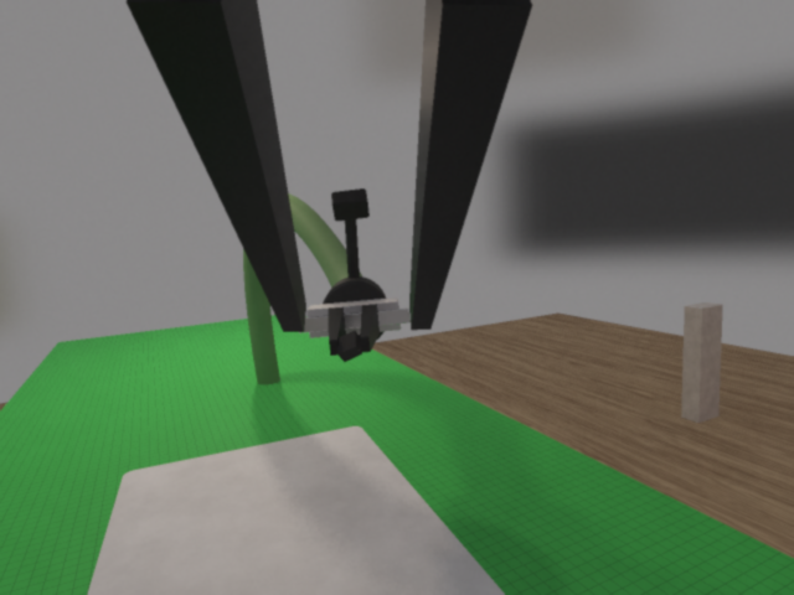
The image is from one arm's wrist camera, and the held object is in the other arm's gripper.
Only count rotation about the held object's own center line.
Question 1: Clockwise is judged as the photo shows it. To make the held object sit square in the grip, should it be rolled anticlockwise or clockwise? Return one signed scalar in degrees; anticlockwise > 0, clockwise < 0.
-25
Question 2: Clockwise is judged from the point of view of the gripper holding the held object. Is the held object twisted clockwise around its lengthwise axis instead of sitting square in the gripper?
Yes
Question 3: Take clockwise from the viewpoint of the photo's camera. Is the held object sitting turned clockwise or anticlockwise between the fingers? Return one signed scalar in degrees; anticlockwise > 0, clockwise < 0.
25
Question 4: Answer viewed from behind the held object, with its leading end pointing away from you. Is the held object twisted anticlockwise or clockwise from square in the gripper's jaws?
Clockwise
